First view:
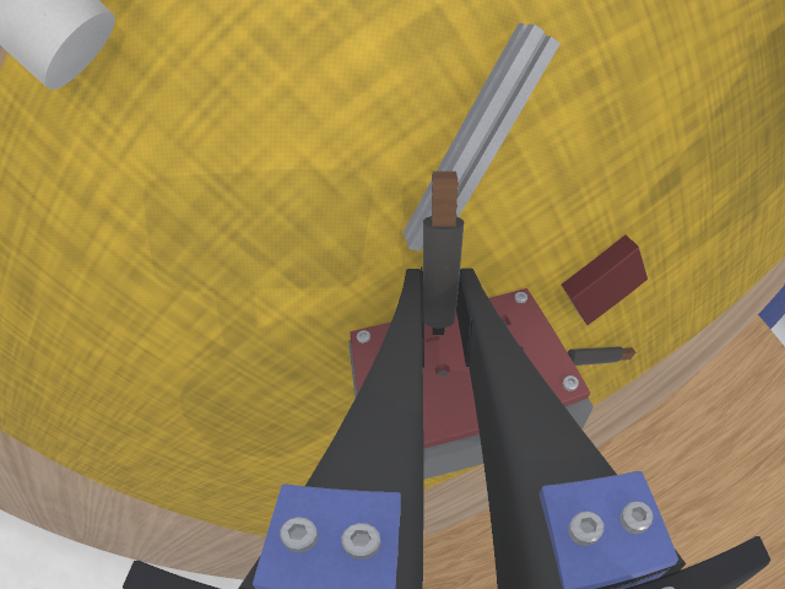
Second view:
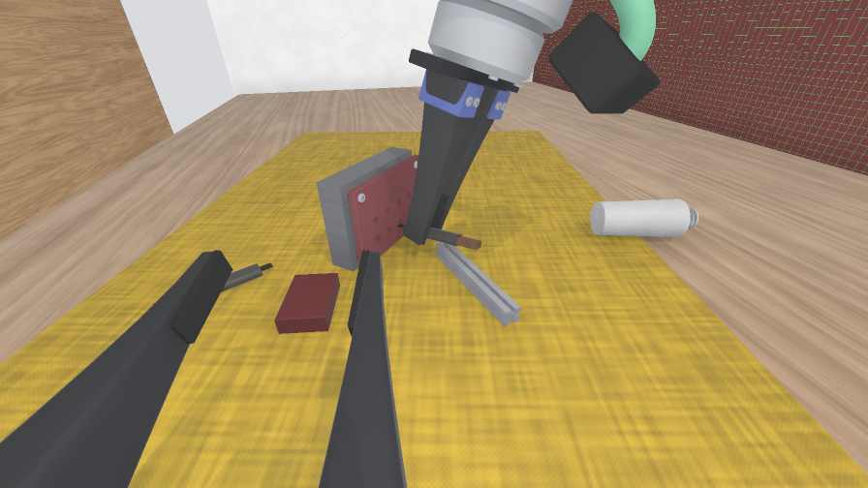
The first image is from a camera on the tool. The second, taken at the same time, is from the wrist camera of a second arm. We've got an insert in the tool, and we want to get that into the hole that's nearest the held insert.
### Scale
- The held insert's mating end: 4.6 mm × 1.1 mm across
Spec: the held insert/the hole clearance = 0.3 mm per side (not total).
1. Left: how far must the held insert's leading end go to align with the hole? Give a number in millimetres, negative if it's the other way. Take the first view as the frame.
2

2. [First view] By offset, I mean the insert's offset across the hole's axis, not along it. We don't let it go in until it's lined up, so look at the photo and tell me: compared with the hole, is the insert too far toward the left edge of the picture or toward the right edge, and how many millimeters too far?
Toward the right edge, 2 mm

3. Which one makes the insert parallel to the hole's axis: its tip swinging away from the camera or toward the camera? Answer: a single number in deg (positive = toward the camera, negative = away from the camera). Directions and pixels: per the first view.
2.9

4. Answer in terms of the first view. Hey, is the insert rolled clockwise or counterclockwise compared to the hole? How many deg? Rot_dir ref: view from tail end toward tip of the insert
Unclear from this view: somewhere between 35.0° clockwise and 3.0° clockwise. A closer look or another angle would help.

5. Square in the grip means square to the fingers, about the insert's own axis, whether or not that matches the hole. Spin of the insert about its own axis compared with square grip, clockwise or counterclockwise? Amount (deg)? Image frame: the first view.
Can't tell exactly from this view: somewhere between 14.0° clockwise and 18.0° counterclockwise. I'd look again from closer, or from another side.

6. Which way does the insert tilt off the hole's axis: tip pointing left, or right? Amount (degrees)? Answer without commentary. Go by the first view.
left, 6.5°

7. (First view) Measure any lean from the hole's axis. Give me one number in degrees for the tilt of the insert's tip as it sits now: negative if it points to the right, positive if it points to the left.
+6.5°

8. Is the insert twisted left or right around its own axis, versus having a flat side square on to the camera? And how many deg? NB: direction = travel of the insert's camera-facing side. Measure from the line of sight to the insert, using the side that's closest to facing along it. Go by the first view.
Unclear from this view: somewhere between 2.0° left and 30.0° right. A closer look or another angle would help.
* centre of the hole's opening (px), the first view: [432, 339]
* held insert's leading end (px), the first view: [438, 333]
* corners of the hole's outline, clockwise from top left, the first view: [425, 338], [438, 335], [439, 339], [426, 342]
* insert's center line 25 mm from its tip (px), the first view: [440, 286]
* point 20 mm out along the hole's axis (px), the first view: [427, 301]
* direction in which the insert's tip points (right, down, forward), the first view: [0.05, 0.71, 0.70]
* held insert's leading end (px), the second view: [398, 225]
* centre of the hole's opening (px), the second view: [400, 221]
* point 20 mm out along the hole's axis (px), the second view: [423, 227]
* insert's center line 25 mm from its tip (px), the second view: [426, 232]
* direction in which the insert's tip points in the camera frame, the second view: [-0.83, -0.23, 0.51]
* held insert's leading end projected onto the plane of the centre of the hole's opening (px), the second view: [398, 224]
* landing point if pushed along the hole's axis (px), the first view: [438, 334]

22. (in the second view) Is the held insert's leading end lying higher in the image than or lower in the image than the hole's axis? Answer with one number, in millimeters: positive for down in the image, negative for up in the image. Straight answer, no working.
3

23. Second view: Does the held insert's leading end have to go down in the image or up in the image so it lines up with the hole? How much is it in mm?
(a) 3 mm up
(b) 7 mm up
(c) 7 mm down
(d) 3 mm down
a
